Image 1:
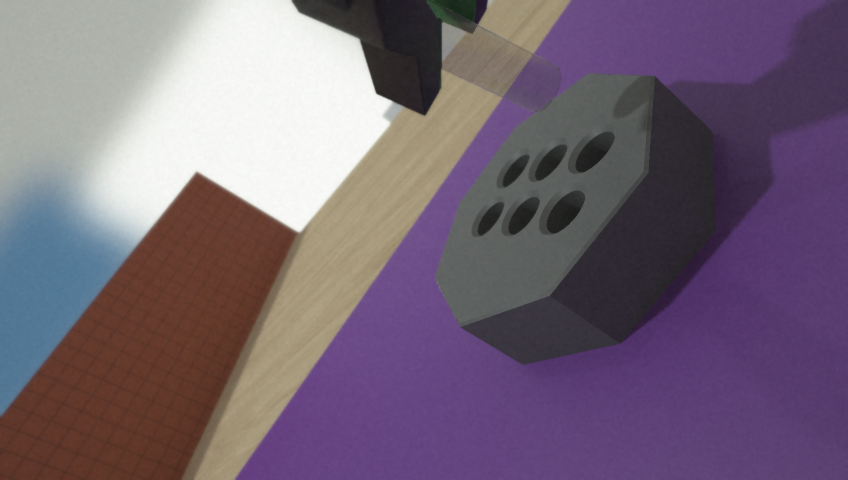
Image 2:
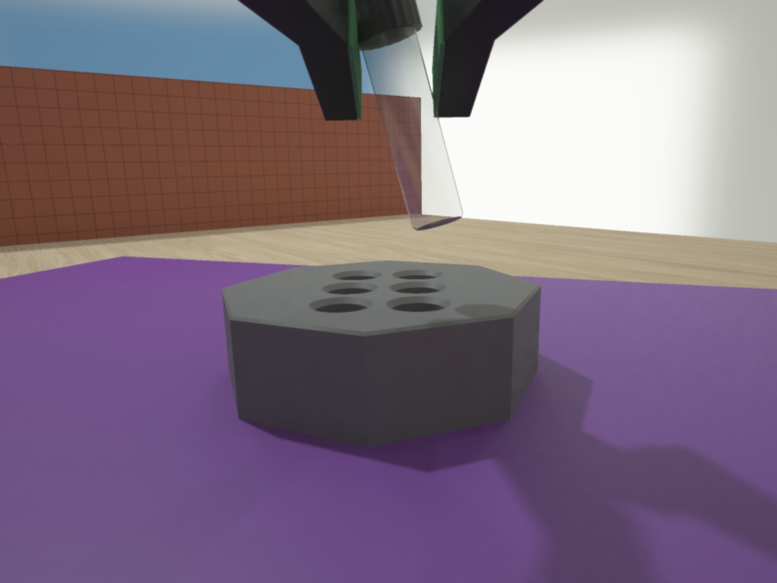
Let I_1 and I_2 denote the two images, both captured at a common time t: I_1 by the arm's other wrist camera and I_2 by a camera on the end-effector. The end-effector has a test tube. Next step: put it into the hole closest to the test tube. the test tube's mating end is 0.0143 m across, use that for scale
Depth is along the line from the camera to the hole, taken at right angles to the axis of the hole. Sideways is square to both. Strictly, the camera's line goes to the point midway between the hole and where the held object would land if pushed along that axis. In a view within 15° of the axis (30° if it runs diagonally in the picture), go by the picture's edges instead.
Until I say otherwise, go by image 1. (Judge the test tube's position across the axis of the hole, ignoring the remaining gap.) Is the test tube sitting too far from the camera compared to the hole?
Yes

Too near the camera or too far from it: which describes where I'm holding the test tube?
Too far from it.

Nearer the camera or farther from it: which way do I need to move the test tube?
Nearer the camera.

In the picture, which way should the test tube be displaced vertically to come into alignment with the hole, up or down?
Down

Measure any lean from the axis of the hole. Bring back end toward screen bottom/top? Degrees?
Toward screen top, 12°

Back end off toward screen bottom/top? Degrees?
Toward screen bottom, 12°

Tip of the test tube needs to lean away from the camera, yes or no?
No

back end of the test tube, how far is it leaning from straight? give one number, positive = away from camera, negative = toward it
-9°
